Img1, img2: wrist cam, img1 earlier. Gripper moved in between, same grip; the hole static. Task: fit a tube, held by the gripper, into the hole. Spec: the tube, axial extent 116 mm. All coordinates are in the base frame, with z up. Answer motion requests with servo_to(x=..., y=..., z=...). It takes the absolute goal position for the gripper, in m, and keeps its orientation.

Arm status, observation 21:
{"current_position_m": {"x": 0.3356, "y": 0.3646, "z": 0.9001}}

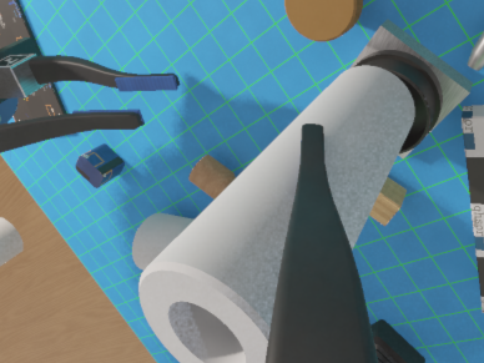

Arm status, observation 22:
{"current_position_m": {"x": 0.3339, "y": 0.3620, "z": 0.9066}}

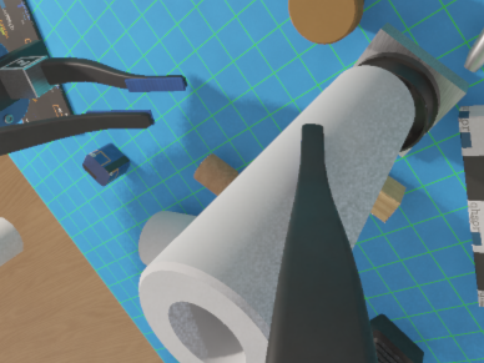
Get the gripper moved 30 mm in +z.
servo_to(x=0.3339, y=0.3620, z=0.9366)
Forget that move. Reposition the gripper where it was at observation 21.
servo_to(x=0.3356, y=0.3646, z=0.9001)
